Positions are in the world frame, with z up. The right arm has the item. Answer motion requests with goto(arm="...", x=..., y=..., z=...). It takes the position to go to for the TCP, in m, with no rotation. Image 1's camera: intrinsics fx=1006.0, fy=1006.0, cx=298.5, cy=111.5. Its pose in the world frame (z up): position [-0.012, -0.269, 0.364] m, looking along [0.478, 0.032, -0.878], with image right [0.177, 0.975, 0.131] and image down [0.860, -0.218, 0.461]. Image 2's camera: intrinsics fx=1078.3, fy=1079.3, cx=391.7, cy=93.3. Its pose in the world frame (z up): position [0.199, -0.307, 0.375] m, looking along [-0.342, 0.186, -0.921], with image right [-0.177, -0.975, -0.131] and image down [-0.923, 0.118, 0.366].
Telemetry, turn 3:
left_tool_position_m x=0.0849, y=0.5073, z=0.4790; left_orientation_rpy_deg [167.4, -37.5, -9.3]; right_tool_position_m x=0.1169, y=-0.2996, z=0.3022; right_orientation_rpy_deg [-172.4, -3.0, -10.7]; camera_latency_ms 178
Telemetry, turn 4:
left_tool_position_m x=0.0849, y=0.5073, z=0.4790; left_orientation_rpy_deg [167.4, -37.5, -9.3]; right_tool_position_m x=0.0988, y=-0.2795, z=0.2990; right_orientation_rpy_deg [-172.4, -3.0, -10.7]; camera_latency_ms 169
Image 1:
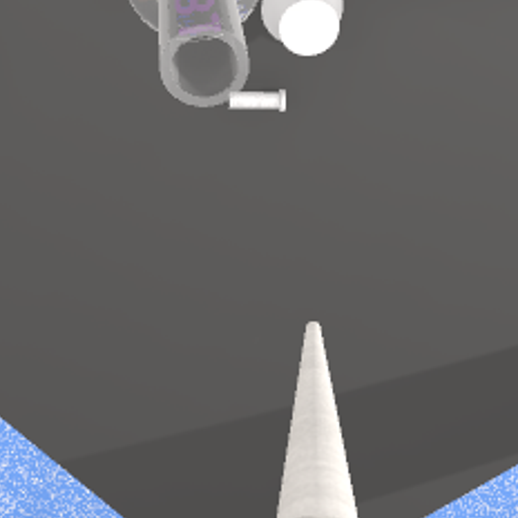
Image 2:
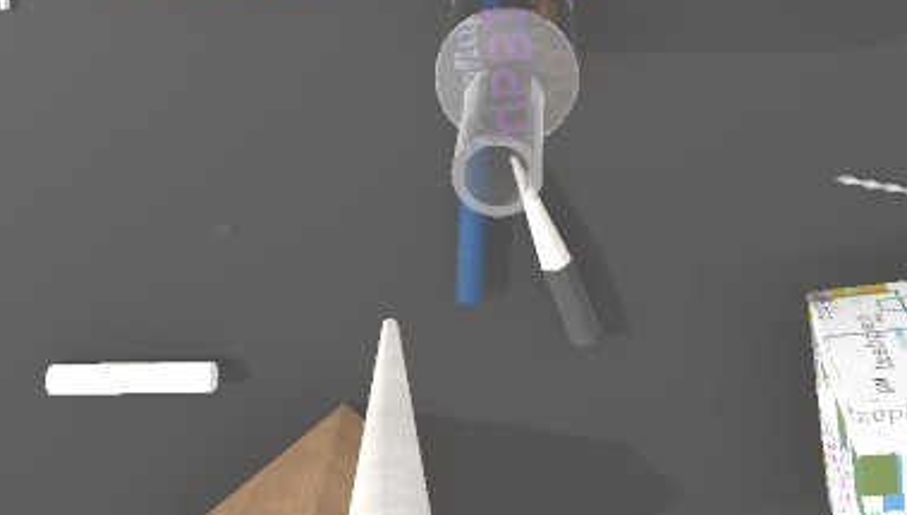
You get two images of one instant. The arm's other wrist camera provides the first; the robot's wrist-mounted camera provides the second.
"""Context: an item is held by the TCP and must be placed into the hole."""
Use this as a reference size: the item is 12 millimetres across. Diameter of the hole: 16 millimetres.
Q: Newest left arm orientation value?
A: [167.4, -37.5, -9.3]
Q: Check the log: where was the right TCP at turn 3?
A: x=0.1169, y=-0.2996, z=0.3022
